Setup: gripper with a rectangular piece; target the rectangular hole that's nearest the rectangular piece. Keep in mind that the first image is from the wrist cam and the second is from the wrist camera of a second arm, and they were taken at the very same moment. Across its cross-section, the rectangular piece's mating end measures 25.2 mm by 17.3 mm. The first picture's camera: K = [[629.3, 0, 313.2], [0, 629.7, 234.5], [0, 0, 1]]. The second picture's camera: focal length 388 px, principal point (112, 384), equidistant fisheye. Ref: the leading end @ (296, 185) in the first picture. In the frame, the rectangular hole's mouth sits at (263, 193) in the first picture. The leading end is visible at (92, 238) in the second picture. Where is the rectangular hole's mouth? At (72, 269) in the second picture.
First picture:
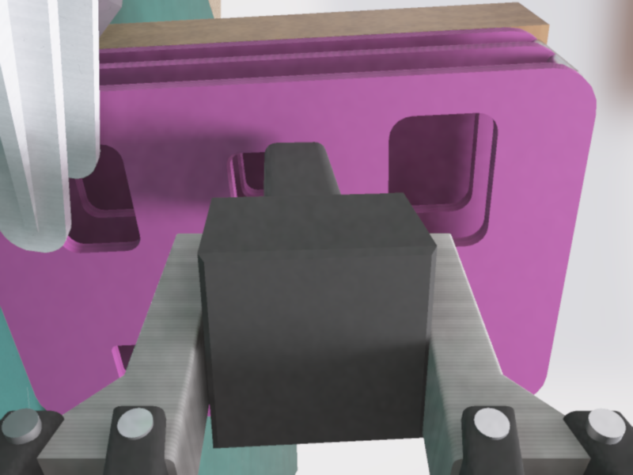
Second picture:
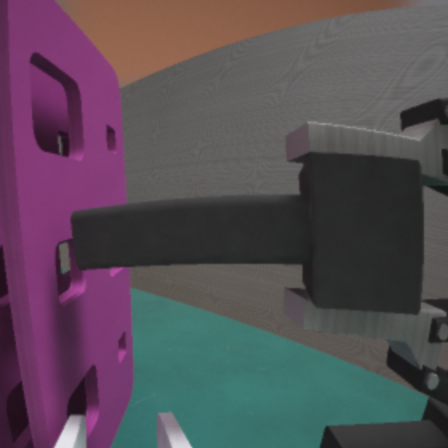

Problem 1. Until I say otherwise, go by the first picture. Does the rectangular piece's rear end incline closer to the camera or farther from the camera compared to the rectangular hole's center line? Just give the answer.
closer

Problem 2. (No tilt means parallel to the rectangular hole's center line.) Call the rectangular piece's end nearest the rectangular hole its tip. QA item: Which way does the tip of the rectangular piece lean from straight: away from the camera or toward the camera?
The tip leans 10° away from the camera.

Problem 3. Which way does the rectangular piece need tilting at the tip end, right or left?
Right

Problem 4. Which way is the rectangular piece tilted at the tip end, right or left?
Left

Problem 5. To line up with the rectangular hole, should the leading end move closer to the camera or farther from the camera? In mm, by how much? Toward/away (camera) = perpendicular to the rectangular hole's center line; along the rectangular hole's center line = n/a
9 mm farther

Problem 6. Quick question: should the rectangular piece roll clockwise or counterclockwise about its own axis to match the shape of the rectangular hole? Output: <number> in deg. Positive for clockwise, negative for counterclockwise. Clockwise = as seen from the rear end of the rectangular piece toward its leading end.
-3

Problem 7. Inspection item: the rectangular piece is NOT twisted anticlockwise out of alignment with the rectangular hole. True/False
True

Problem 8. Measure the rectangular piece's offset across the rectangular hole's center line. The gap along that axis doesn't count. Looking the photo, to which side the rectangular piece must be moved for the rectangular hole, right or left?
Left

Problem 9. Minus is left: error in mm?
9 mm
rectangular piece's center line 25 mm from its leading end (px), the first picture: (300, 215)
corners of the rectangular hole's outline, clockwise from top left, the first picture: (228, 155), (291, 151), (297, 229), (238, 231)
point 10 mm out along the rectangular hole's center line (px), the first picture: (261, 209)
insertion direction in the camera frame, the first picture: [0.00, -0.52, 0.86]
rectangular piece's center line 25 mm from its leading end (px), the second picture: (173, 231)
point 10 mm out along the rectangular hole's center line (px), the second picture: (101, 268)
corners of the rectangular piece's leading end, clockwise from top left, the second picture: (69, 210), (106, 211), (112, 261), (76, 271)
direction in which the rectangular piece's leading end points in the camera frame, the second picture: [-0.91, -0.06, 0.40]
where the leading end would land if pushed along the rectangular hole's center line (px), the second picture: (61, 240)
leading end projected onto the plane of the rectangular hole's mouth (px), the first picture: (296, 170)

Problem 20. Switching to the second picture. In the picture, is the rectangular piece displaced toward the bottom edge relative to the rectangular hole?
No

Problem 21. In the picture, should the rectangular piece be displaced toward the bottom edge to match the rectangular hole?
Yes

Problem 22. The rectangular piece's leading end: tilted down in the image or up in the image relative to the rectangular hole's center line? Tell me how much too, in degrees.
3° down
